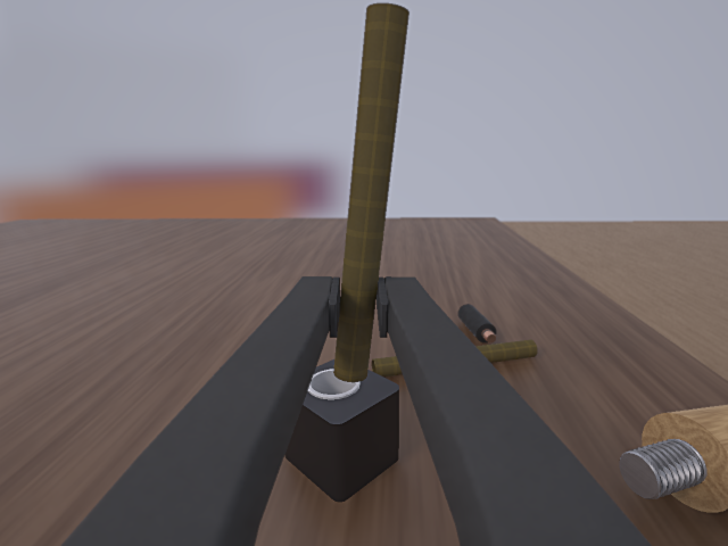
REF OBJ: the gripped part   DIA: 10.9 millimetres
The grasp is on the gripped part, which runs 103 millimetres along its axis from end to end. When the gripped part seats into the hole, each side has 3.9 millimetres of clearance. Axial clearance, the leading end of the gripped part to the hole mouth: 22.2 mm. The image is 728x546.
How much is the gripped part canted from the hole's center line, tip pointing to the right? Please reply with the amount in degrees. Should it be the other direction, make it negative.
-7
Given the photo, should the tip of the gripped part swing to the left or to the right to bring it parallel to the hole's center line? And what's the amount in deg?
7° right
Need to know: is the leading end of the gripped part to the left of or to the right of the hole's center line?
right
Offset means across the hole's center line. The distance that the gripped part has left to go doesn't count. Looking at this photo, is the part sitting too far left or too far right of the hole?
It's sitting too far right.
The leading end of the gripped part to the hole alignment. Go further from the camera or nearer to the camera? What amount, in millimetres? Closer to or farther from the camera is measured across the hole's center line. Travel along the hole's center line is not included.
32.6 mm further
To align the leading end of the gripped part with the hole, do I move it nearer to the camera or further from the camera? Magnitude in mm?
32.6 mm further
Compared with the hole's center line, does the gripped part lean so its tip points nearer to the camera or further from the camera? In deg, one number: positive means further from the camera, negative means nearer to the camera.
0
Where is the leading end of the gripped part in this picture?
(350, 373)
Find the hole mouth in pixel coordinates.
(333, 381)
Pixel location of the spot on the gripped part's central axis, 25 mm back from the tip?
(358, 300)
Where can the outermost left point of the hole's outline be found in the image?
(310, 383)
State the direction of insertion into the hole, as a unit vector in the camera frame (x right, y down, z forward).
[0.02, 0.96, 0.29]
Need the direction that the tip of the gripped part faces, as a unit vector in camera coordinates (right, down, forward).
[-0.10, 0.96, 0.27]
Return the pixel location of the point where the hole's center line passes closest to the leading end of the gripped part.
(331, 332)
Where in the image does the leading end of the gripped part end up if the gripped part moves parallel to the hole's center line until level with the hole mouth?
(352, 432)
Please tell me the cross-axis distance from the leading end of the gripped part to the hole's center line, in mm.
33.2
